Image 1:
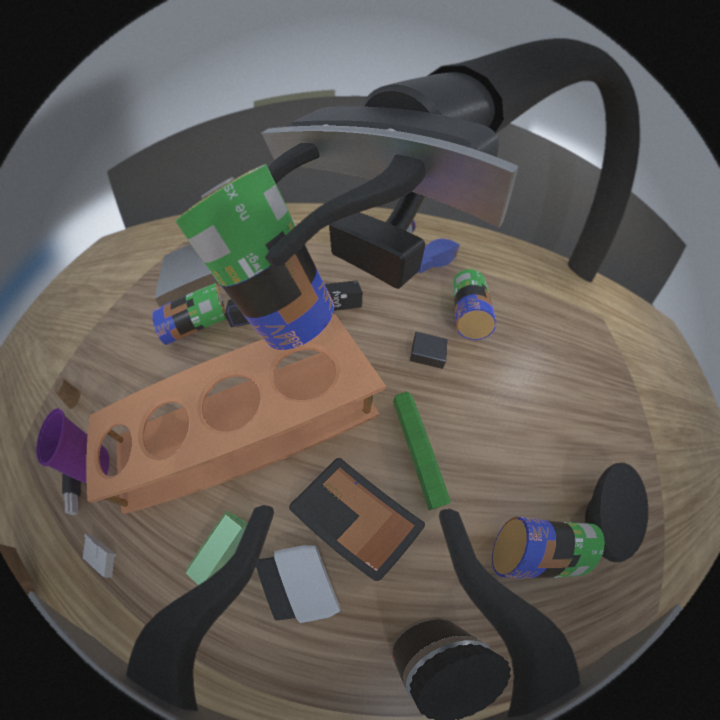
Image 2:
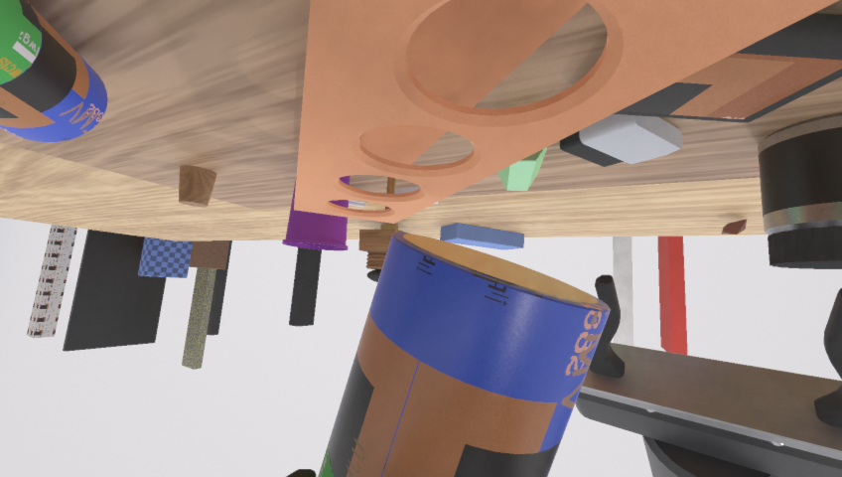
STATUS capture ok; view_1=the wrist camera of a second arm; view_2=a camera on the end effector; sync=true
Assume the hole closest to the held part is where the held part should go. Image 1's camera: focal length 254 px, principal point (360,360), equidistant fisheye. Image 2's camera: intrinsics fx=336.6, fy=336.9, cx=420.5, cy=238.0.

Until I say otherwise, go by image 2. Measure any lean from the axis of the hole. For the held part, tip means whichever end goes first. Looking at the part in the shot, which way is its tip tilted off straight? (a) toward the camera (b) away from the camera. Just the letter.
a
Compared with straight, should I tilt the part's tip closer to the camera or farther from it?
Farther from the camera.
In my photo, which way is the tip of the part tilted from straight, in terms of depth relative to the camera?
Toward the camera
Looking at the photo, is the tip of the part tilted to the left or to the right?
To the right.
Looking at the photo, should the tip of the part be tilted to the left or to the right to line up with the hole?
To the left.
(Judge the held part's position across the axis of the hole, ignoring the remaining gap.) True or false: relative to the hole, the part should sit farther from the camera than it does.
True
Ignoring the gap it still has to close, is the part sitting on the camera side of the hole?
Yes
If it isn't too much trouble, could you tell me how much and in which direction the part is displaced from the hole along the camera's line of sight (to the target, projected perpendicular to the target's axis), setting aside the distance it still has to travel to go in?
2.5 mm toward the camera
